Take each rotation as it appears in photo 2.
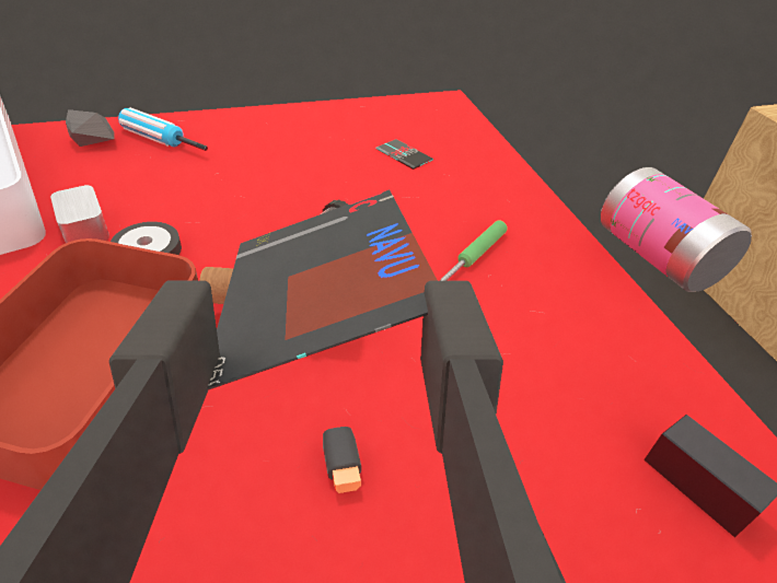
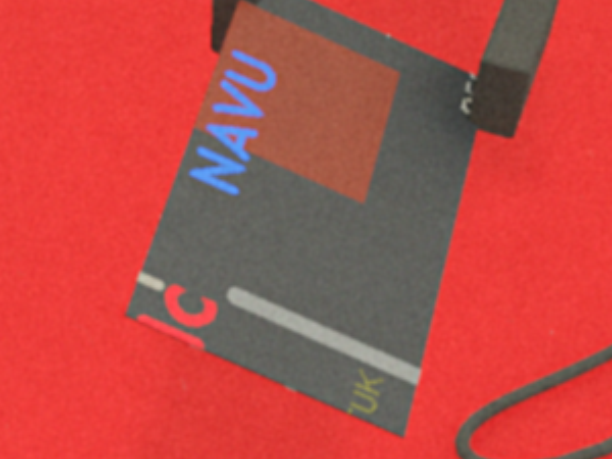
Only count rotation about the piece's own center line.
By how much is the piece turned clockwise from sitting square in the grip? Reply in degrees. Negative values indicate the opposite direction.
19
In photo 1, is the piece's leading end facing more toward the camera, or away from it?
away
